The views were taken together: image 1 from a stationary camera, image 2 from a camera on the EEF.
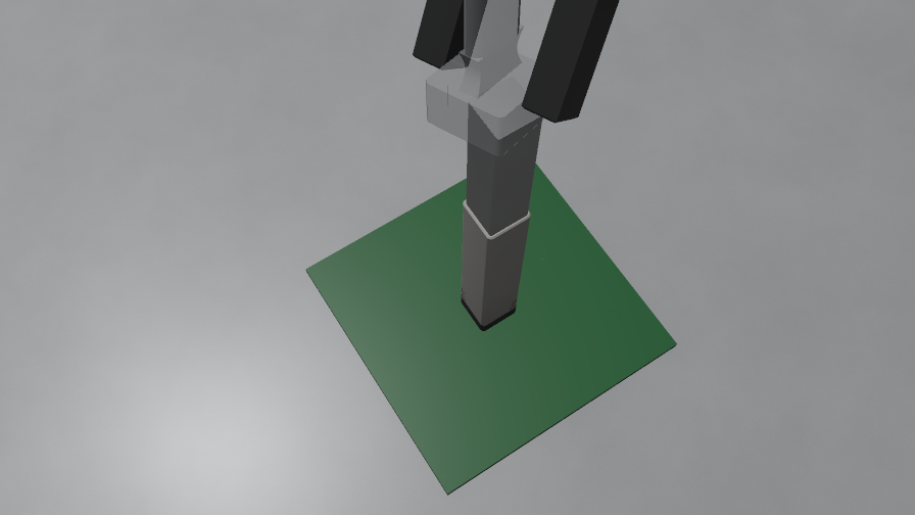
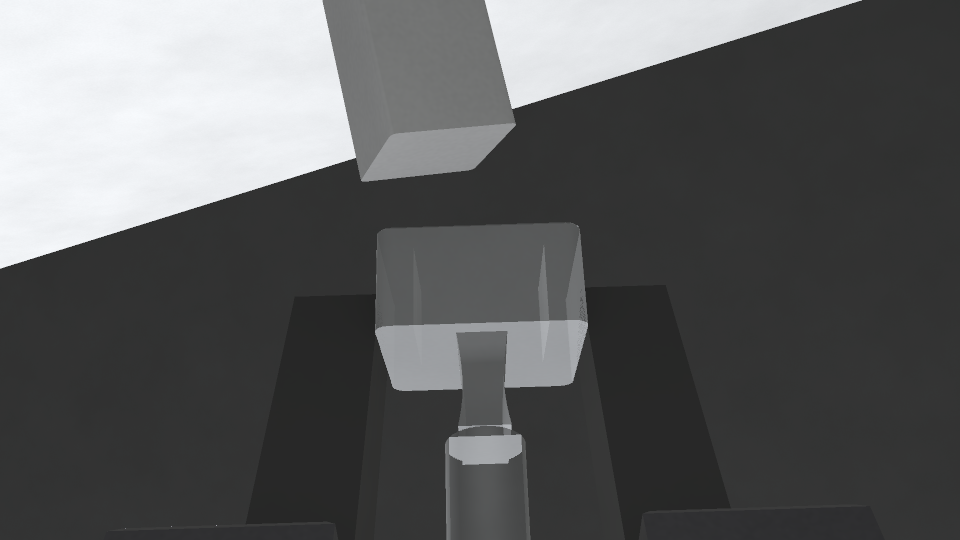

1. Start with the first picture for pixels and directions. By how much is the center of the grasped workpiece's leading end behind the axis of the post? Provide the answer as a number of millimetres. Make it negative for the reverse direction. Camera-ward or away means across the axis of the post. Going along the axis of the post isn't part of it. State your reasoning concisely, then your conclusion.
The first picture: leading end at [489, 115], post at [505, 107]
The second picture: leading end at [479, 267], post at [435, 153]
Let g be the gap along the axis, d the offset away from the first picture's camera, and s the offset to the right in the first picture
s ≈ -4.5 mm
In the first picture it looks -2.6 mm out along the axis: 0.55 g + 0.83 d + 0.01 s = -2.6
In the second picture it looks 17.1 mm out along the axis: 0.95 g - 0.27 d - 0.16 s = 17.1
Solving: g = 13.8 mm, d = -12.2 mm
Final answer: -12.2
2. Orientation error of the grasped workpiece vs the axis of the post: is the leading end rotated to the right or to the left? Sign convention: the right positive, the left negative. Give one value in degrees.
2
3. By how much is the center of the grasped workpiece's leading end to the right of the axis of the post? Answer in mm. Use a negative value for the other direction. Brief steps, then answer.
Leading end at [489, 115], post at [505, 107]
Gap along the axis ≈ 13.7 mm
Pushed straight on, it lands at [488, 140]
Its miss has a component of 14.9 px to the left
Scale that way ≈ 3.32 px/mm
Offset = 14.9 / 3.32 = 4.5 mm
Final answer: -4.5
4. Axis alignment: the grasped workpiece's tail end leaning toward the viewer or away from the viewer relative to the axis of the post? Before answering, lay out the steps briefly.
Leading end at [489, 115]
30 mm back along its center line: [492, 25]
If it were straight, that would be at [493, 50]
The difference has a component of 29.3 px away from the viewer
At about 3.15 px/mm, that's 29.3 / 3.15 = 9.3 mm
Its tail end leans asin(9.3 / 30) = 18° that way, so its leading end points toward the viewer
Final answer: away
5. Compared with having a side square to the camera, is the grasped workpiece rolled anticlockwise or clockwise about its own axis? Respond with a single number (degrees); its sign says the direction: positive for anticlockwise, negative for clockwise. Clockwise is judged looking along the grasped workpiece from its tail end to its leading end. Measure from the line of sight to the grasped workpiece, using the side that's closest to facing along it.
-35
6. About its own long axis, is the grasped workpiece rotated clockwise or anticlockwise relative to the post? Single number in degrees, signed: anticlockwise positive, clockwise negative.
19
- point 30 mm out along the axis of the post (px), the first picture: [511, 46]
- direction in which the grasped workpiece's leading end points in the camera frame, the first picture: [0.00, 0.68, 0.74]
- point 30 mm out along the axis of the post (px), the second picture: [488, 377]
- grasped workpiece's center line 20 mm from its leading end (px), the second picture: [483, 403]
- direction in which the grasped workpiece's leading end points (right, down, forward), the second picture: [-0.03, -0.91, 0.42]
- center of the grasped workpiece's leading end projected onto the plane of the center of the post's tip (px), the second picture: [457, 177]
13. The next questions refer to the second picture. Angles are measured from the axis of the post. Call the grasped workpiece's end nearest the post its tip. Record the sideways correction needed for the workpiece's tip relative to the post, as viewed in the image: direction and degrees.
Left, 10°
